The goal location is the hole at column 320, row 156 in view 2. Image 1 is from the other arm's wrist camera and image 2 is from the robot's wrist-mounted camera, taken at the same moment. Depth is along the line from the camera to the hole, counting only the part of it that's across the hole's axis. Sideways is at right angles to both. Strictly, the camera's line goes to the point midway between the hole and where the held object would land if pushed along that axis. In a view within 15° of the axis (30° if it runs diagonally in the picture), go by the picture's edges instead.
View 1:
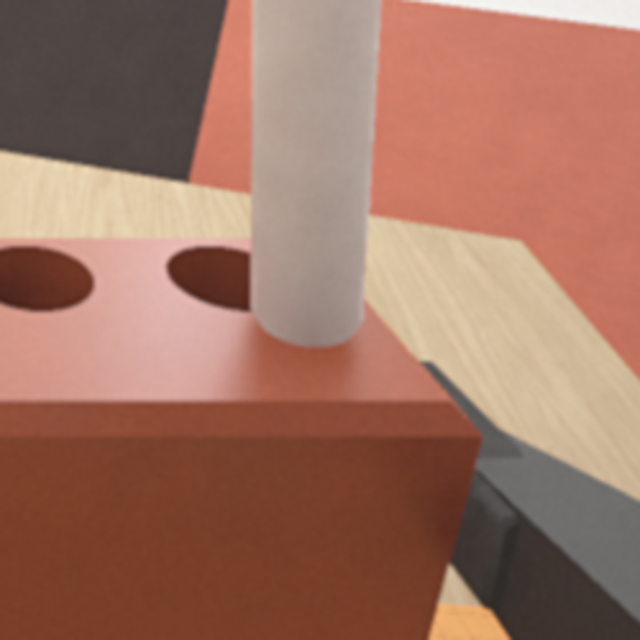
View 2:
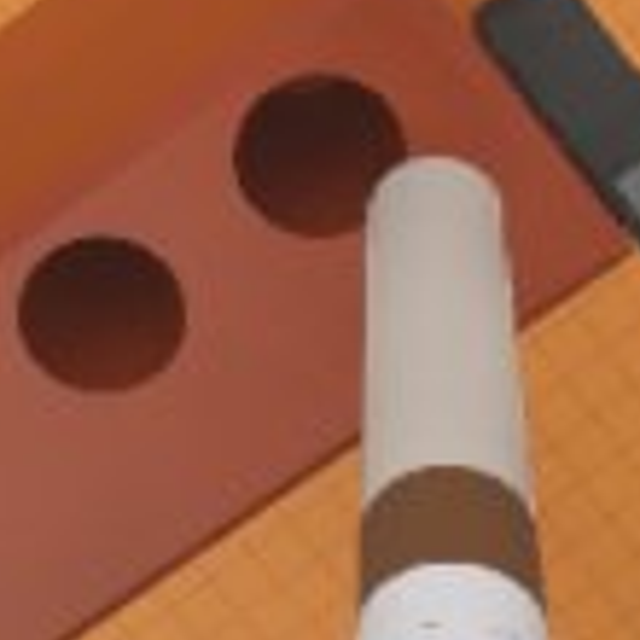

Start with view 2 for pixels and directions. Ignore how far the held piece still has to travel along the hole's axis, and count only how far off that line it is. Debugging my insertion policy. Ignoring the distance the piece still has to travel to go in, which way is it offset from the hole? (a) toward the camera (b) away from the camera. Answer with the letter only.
b
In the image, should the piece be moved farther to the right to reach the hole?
No
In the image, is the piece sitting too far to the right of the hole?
Yes
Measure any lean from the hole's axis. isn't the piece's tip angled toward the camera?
yes
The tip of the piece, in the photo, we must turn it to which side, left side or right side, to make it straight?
left
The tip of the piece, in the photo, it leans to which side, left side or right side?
right
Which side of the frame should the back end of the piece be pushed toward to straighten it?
Right
